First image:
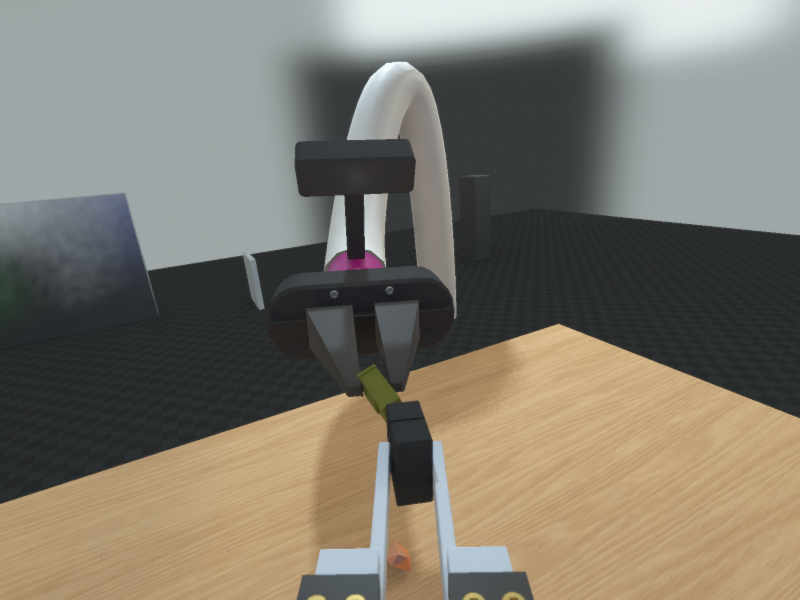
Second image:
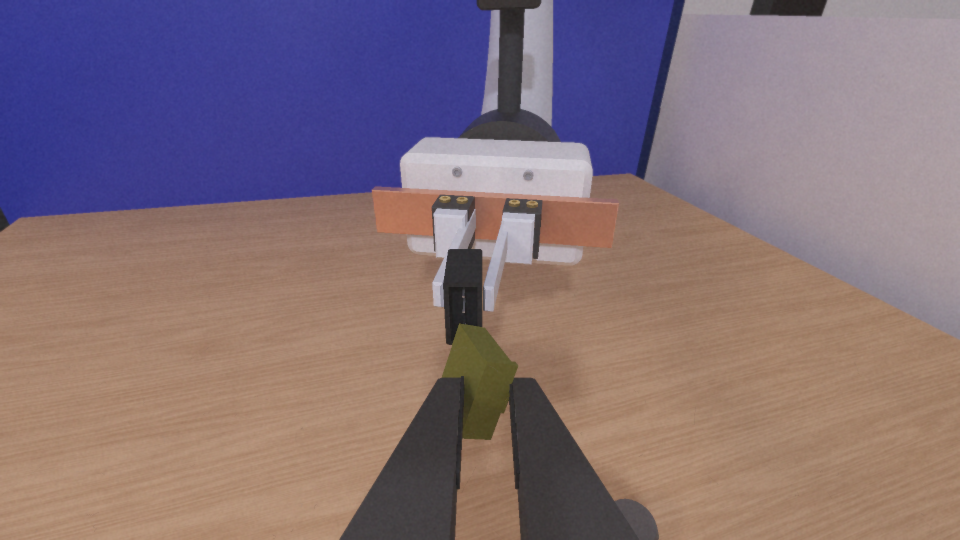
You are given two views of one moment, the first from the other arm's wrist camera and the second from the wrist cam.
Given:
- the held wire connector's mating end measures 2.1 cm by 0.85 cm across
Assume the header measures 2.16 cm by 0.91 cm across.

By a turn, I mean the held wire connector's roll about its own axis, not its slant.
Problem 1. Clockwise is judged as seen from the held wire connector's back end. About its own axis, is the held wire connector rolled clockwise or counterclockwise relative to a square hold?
Clockwise

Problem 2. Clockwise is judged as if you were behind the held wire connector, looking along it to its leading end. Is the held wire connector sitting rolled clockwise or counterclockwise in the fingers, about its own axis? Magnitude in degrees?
Clockwise, 19.0°

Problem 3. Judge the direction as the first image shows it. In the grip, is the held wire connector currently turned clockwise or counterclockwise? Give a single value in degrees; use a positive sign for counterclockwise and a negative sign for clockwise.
19.0

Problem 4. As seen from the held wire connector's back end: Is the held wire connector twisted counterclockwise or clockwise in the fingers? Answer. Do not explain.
Clockwise
